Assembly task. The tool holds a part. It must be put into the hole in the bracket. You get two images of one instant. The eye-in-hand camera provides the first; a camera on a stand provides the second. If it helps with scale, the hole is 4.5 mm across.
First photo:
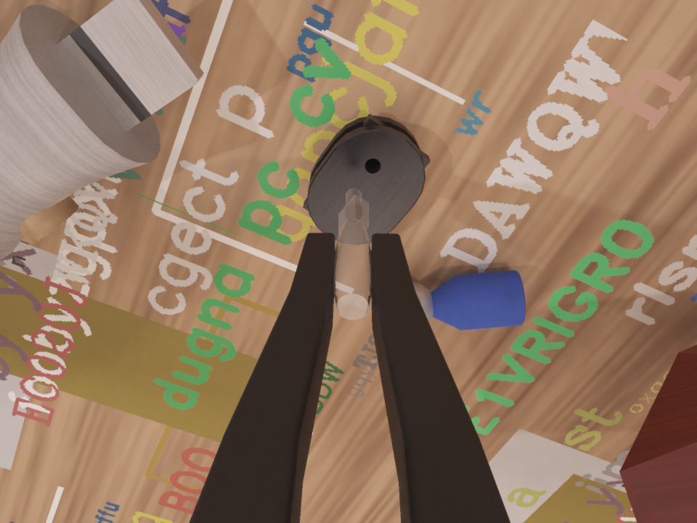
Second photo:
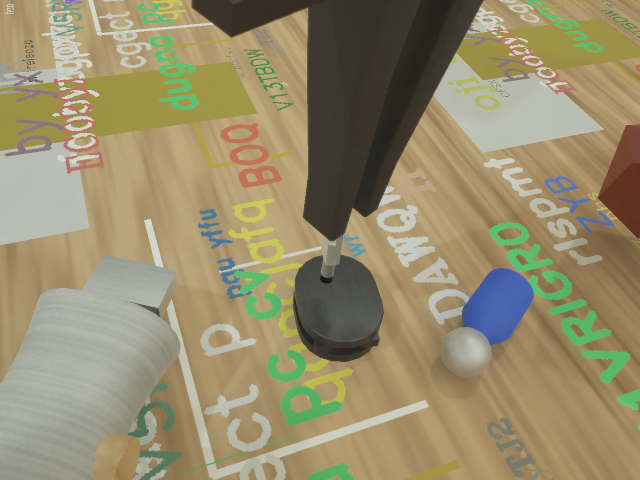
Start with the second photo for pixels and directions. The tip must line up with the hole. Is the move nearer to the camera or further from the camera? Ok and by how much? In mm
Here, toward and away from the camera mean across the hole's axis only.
6.5 mm further
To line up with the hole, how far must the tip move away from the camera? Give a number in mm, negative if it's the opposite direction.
6.5
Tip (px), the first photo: (353, 195)
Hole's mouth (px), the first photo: (372, 166)
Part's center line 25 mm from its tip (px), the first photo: (353, 241)
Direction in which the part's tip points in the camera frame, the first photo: [0.01, -0.52, 0.85]
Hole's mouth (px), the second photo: (326, 278)
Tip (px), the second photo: (327, 273)
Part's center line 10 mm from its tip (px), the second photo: (330, 252)
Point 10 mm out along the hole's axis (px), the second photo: (329, 259)
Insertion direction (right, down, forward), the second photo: [-0.09, 0.68, 0.73]
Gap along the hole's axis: 10.8 mm
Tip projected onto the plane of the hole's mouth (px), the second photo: (324, 293)
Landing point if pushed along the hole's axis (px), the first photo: (353, 178)
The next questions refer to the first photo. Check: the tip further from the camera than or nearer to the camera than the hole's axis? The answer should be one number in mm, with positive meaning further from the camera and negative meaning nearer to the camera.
3.7
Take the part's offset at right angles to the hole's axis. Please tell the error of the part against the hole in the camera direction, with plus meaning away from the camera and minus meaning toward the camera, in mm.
+3.7 mm
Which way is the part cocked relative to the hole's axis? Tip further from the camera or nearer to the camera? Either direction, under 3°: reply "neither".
neither
